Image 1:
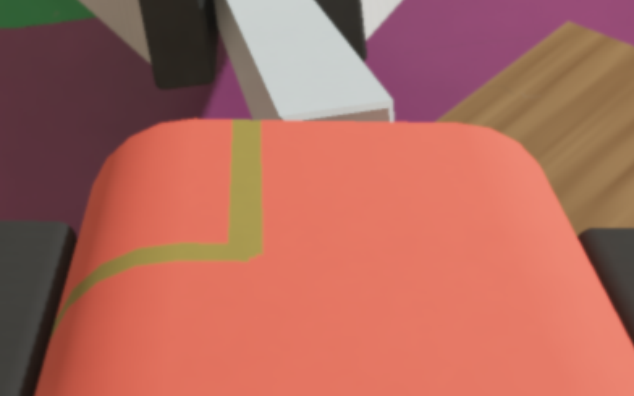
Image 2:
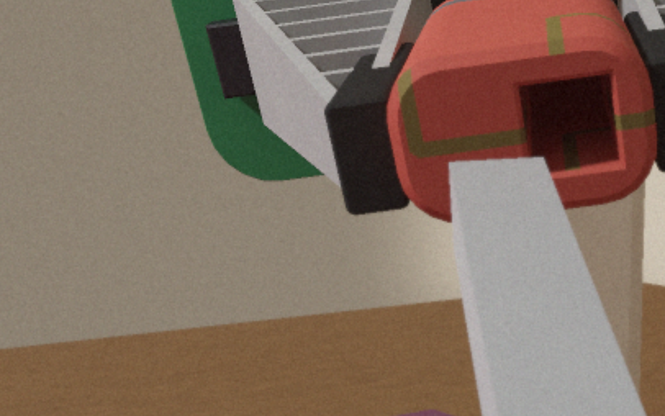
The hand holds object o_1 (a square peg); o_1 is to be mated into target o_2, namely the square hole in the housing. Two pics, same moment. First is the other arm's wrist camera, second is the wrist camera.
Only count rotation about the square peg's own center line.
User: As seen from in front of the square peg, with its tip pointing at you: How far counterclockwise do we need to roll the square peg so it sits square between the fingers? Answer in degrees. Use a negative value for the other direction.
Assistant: 1.8
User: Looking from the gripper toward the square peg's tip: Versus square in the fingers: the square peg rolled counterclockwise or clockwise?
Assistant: Counterclockwise
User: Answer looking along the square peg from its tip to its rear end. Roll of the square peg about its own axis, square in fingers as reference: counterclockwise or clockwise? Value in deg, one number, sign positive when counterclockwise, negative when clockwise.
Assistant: -1.8
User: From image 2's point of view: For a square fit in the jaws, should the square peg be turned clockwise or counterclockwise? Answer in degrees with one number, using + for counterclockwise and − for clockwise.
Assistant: -1.8
